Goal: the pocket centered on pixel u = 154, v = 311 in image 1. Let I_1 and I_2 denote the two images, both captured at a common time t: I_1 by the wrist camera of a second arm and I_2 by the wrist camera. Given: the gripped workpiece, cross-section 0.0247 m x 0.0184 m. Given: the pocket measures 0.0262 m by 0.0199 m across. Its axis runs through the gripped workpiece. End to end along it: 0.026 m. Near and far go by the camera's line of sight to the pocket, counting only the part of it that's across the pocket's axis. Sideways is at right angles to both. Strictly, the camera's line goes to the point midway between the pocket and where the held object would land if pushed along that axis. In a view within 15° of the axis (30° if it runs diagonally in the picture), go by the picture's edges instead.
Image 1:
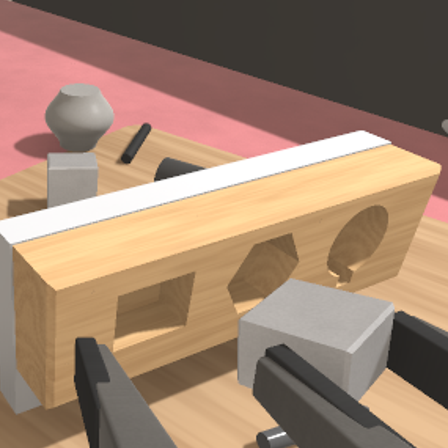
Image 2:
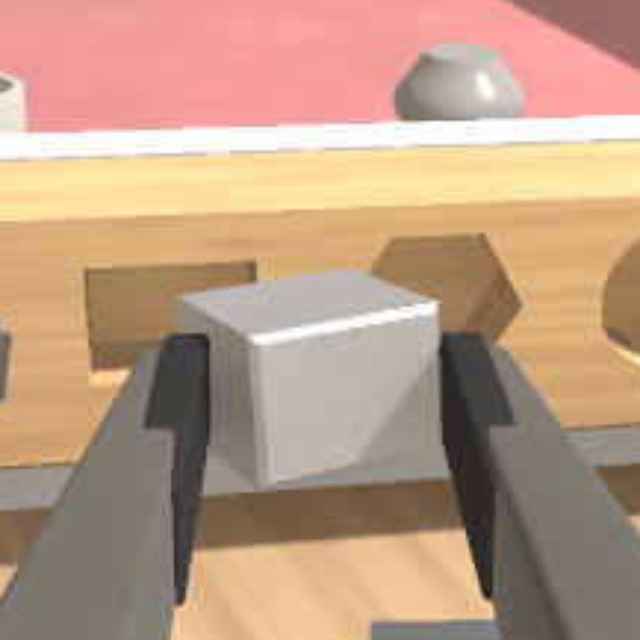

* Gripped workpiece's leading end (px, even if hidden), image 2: (267,346)
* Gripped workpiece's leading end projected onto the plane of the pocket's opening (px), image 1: (191,274)
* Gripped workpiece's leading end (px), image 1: (261,329)
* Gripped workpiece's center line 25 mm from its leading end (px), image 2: (350,394)
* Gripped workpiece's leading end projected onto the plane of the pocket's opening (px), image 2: (248,265)
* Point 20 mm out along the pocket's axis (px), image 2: (178,385)
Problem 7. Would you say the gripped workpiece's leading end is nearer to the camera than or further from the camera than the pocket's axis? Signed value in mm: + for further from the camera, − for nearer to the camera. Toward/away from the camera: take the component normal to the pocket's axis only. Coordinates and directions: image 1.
1.4
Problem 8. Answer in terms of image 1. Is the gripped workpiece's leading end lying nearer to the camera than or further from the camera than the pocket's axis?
Further
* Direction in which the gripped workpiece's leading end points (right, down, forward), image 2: [-0.44, -0.16, 0.88]
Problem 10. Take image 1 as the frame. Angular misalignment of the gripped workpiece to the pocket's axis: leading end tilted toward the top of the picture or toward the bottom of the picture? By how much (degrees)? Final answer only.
Down, 20.7°
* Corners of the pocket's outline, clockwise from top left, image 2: (83,268), (256,260), (257,375), (90,385)
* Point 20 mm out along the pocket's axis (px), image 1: (198,353)
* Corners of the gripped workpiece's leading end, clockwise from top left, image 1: (238,319), (285,282), (282,337), (237,377)
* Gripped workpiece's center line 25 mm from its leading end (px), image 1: (365,360)
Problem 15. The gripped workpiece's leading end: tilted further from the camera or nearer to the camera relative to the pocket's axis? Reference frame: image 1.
Nearer
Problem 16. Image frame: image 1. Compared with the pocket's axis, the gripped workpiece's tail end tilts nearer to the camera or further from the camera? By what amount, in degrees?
Further, 3.4°
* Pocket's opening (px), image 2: (172,323)
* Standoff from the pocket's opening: 27.7 mm
